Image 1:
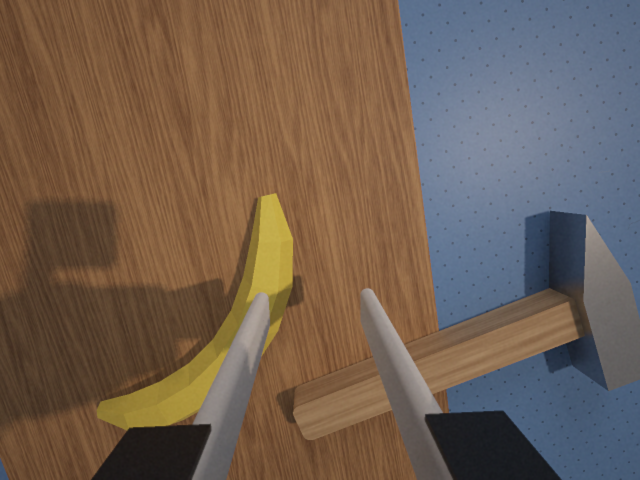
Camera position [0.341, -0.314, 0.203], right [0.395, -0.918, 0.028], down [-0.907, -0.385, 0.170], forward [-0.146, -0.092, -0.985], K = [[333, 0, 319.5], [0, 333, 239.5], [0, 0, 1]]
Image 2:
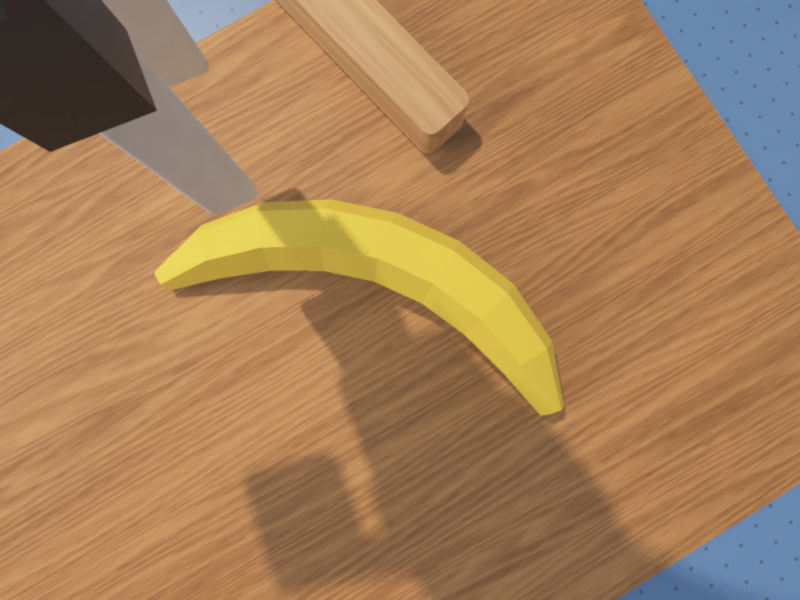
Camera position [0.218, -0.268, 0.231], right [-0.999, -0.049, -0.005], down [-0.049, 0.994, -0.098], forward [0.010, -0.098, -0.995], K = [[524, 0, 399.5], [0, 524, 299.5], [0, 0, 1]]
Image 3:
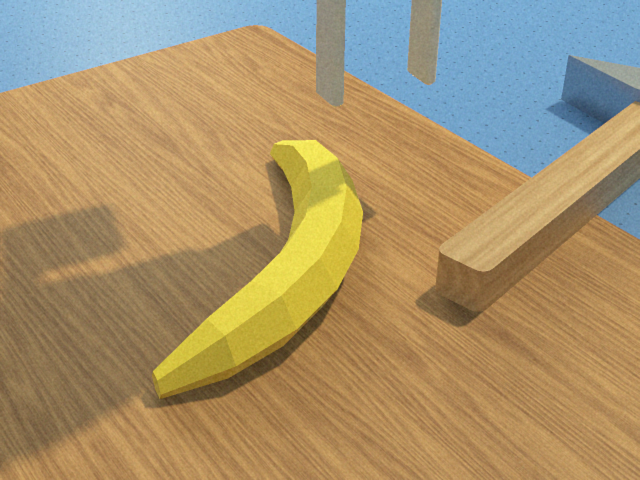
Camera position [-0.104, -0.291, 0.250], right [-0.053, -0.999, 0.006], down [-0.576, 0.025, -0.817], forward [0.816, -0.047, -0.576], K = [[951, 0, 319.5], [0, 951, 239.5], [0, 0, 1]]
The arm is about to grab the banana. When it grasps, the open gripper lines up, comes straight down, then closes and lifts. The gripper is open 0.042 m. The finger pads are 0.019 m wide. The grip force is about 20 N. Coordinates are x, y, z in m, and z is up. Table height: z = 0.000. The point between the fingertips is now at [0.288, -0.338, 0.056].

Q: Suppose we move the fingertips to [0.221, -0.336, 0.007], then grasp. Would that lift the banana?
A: No
